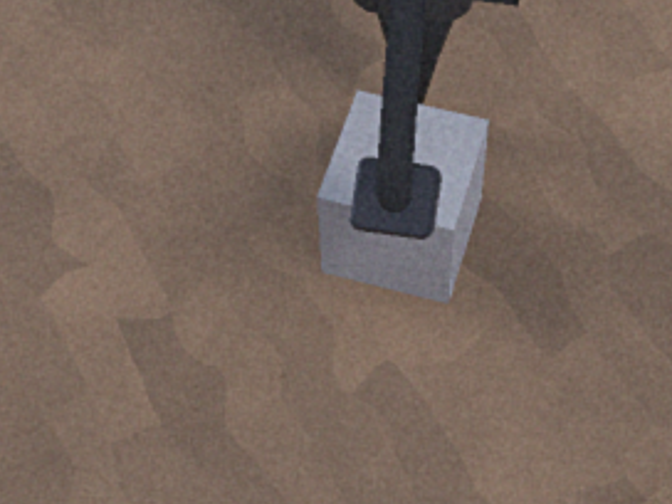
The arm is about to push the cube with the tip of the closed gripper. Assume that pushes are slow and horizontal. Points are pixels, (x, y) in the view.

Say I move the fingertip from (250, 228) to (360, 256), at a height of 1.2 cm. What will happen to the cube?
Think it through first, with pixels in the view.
In the view, it goes mostly right.
The center of mass is at (403, 198). Projected to the push's height, it's at (402, 221).
The push's line passes below the center of mass.
Pushing right, below the center of mass, turns it counterclockwise.
Answer: It slides, and turns counterclockwise by about 25° (seen from above).
